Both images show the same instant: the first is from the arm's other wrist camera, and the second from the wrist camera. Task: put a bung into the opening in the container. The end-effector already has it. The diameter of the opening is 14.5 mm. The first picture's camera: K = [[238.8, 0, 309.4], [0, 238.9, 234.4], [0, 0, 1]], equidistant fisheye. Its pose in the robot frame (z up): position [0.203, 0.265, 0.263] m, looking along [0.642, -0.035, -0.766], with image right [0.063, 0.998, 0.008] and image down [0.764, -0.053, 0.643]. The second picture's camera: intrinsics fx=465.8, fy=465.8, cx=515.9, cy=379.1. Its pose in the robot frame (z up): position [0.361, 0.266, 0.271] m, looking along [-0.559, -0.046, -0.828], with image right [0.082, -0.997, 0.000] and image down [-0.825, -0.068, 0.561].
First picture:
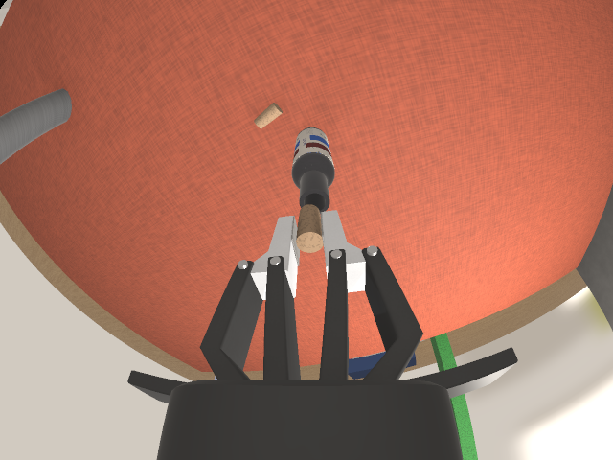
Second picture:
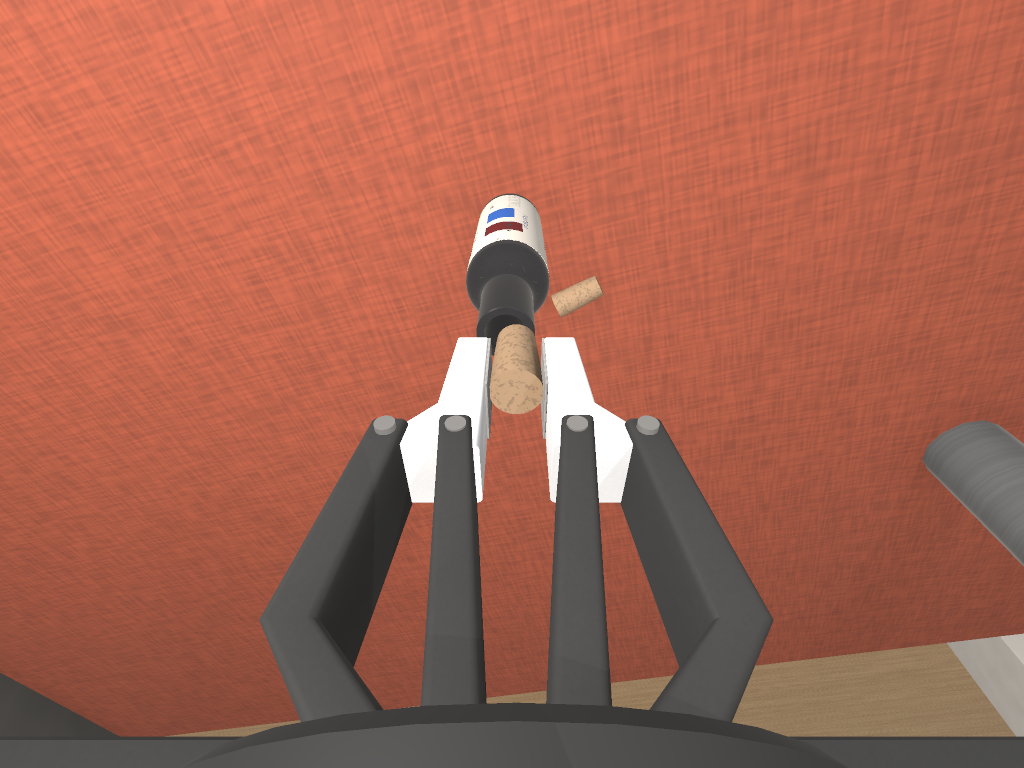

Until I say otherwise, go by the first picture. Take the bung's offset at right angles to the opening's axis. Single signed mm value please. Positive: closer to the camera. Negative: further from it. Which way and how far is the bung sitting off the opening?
-2

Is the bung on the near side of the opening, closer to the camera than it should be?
No

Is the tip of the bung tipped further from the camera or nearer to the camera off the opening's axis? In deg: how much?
0°

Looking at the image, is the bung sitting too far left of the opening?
Yes

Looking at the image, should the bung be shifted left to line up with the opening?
No
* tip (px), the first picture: (309, 212)
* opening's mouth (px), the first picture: (314, 202)
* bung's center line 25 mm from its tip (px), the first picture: (309, 239)
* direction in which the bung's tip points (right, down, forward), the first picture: [-0.01, -0.64, 0.77]
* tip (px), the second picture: (516, 341)
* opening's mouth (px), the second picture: (505, 334)
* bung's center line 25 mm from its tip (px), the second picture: (516, 386)
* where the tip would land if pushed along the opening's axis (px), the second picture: (516, 329)
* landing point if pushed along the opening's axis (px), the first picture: (309, 205)
